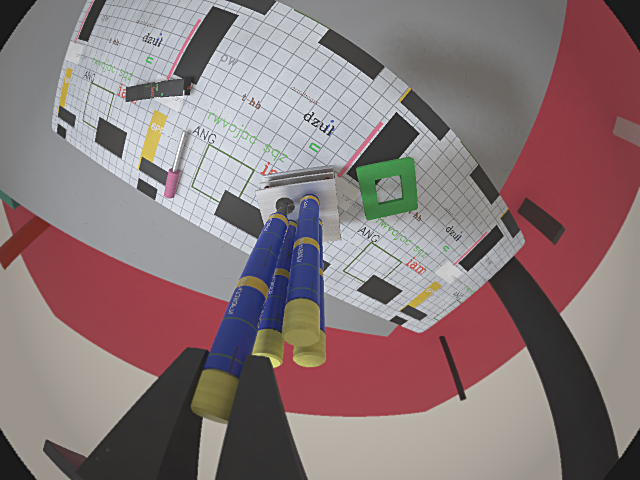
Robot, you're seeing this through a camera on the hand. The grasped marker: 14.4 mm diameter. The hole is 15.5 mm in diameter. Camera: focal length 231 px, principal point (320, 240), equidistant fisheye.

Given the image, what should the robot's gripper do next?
Swing the grasped marker's tail end 3° right, pivoting on its leading end. Shift the grasped marker 5.0 mm farther from the camera. Then slide it straight in.

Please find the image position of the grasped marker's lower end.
(286, 202)

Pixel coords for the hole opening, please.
(285, 206)

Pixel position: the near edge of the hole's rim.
(287, 197)

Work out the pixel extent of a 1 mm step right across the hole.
1.3

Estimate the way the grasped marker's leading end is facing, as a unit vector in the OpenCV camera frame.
[0.04, -0.54, 0.84]

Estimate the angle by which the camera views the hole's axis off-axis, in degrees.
26

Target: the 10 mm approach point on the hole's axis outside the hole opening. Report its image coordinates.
(283, 212)

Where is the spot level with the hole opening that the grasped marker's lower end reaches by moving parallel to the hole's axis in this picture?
(286, 200)

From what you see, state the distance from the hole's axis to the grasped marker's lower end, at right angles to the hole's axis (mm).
5.0
